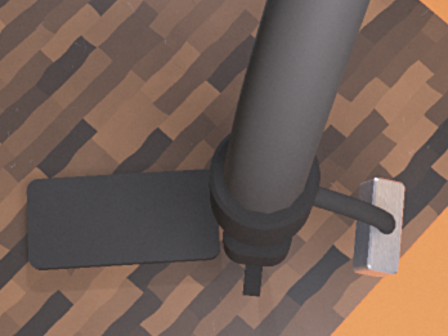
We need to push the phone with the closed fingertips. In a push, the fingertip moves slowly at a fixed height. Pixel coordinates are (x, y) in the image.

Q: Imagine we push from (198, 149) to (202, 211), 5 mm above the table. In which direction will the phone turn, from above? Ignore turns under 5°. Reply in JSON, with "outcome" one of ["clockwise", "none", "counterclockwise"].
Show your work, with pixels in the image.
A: In the image, it goes mostly down.
The center of mass is at (123, 219).
The push's line passes right of the center of mass.
Pushing down, right of the center of mass, turns it clockwise.
Answer: {"outcome": "clockwise"}
